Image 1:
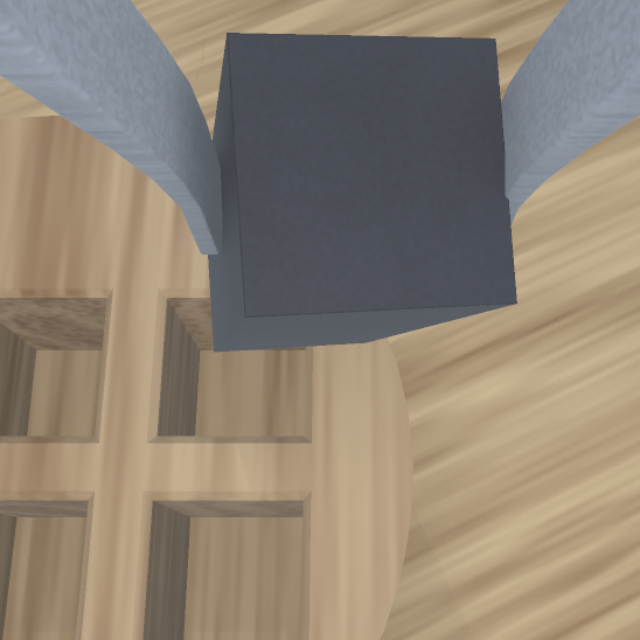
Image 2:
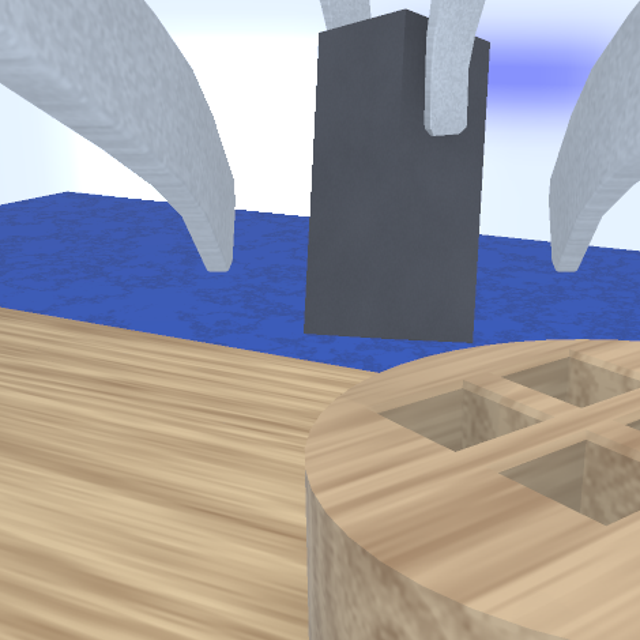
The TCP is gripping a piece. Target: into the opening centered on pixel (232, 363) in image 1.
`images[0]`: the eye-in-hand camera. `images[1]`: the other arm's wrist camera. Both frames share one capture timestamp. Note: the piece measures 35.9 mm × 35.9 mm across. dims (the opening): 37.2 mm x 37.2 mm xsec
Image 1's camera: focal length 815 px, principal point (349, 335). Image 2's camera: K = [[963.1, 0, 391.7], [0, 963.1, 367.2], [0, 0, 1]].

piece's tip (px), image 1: (286, 271)
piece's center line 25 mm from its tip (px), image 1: (301, 254)
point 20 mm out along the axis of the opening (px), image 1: (220, 340)
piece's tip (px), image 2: (388, 338)
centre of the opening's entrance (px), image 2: (459, 412)
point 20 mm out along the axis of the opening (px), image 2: (461, 350)
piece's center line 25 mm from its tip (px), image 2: (392, 254)
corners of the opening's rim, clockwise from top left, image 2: (374, 408), (462, 382), (546, 416), (455, 447)
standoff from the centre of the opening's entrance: 23.1 mm
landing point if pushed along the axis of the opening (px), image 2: (387, 409)
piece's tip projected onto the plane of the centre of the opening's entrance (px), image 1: (292, 304)
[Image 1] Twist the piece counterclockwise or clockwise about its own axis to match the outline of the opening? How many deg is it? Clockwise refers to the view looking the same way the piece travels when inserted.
5° clockwise
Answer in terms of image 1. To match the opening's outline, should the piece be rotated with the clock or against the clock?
with
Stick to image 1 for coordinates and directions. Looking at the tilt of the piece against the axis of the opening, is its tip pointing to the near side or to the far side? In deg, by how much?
16° to the far side
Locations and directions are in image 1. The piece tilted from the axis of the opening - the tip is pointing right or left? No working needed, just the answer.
left
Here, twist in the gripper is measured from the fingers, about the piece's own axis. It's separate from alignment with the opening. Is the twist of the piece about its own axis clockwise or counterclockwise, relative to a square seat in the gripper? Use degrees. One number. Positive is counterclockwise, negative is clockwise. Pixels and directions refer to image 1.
4
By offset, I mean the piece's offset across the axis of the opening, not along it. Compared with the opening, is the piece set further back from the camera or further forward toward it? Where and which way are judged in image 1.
Further back
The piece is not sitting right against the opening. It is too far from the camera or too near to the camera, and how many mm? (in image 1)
Too far from the camera, by 10.1 mm.
